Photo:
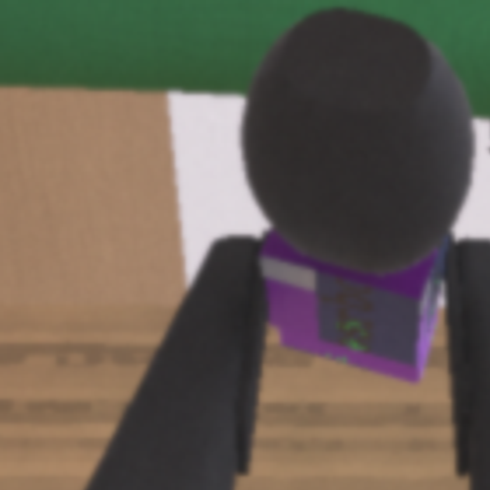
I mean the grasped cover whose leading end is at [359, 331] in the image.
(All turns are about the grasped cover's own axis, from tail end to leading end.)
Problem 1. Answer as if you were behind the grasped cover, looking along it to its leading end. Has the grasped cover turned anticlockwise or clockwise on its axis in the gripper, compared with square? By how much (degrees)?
clockwise, 16°
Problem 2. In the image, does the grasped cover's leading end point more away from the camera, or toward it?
away
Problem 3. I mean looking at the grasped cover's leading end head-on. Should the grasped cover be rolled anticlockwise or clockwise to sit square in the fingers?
clockwise
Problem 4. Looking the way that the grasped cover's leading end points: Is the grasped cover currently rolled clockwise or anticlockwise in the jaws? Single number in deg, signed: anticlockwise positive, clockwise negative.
-16
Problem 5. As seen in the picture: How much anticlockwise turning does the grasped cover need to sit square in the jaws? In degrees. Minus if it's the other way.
16
